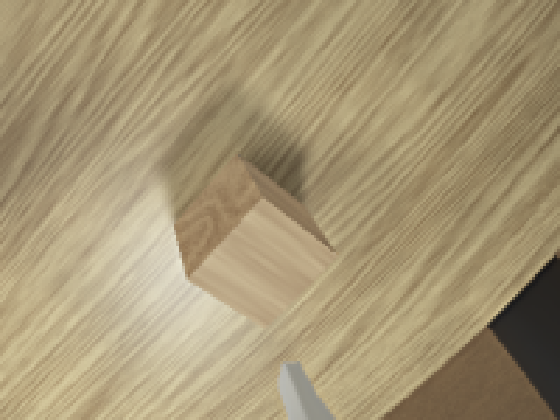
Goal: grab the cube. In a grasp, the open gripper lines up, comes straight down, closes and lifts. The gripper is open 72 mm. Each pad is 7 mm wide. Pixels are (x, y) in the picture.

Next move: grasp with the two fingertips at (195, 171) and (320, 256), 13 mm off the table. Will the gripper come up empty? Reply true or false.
false
